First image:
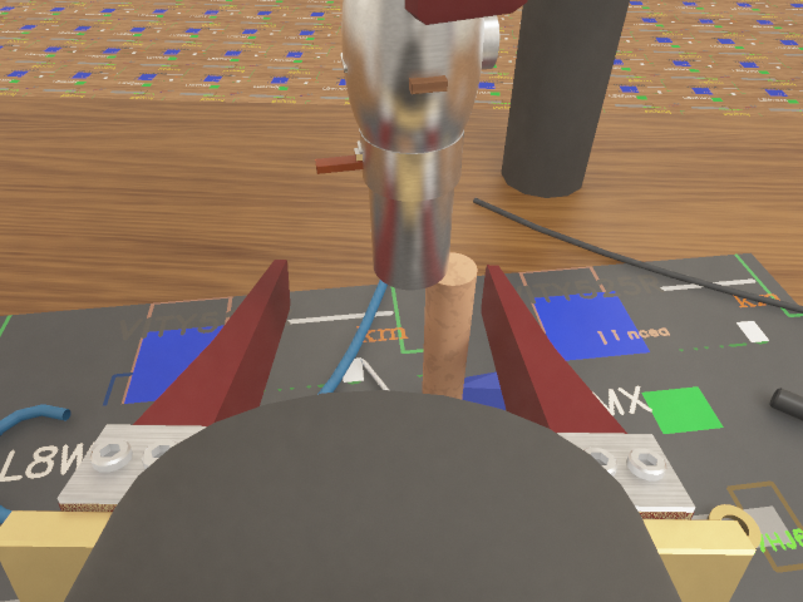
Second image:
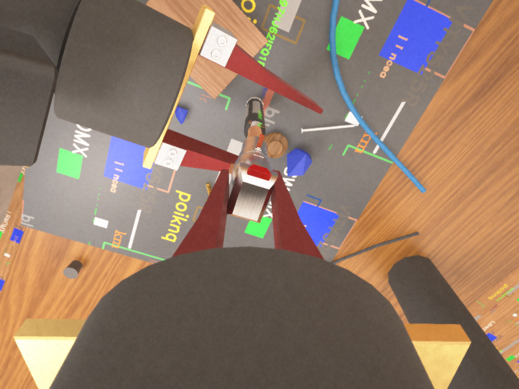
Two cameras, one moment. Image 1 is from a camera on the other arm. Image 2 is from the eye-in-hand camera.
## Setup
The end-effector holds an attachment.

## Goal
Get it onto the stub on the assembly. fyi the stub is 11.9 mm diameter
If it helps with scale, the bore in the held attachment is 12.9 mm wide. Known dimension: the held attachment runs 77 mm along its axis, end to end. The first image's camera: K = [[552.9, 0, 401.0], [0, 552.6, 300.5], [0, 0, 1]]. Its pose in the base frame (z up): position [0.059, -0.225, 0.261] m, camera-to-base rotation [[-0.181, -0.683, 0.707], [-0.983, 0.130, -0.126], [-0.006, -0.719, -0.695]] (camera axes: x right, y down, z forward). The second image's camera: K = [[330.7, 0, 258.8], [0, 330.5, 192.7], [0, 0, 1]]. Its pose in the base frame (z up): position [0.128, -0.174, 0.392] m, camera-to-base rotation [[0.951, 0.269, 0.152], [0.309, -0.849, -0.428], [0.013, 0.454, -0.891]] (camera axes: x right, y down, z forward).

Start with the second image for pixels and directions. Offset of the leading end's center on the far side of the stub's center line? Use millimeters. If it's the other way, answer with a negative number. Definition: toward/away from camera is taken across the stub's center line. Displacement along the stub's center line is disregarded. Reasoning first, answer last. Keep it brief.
The second image: leading end at [254, 148], stub at [255, 160]
The first image: leading end at [410, 264], stub at [451, 268]
Let g be the gap along the axis, d the offset away from the second image's camera, and s the offset to the right in the second image
s ≈ -0.3 mm
In the second image it looks -8.3 mm out along the axis: 0.36 g + 0.93 d = -8.3
In the first image it looks 0.2 mm out along the axis: 0.76 g + 0.37 d + 0.53 s = 0.2
Solving: g = 5.9 mm, d = -11.2 mm
So: -11.2

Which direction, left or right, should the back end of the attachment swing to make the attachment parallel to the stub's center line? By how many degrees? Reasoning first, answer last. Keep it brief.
Leading end at [254, 148]
50 mm back along its center line: [252, 178]
If it were straight, that would be at [254, 179]
The difference has a component of 2.3 px left
At about 1.89 px/mm, that's 2.3 / 1.89 = 1.2 mm
Its back end leans asin(1.2 / 50) = 1° that way, so its leading end points right
So: right, 1°

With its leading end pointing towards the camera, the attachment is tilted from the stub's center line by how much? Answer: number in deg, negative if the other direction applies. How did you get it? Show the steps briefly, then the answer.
If it were straight, the attachment would be seen about 19° from end-on
It's seen about 18° from end-on
Its back end leans 19 - 18 = 1° towards the camera, so its leading end points away from the camera
So: -1

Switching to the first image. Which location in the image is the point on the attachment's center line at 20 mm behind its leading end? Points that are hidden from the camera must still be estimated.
[411, 187]

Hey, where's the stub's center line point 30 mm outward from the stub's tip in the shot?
[460, 153]

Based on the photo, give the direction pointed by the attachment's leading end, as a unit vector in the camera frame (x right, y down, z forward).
[0.01, 0.70, 0.72]

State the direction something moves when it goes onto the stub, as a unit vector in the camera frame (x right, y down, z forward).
[0.01, 0.72, 0.70]

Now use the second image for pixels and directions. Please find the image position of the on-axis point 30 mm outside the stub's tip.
[255, 178]

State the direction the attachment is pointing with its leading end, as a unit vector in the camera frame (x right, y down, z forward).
[0.01, -0.44, 0.90]

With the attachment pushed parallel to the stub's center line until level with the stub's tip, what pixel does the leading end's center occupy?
[254, 145]

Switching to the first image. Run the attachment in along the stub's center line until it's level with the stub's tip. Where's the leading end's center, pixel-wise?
[410, 284]

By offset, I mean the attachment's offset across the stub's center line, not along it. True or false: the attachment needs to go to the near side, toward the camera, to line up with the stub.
False

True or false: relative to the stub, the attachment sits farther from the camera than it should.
False
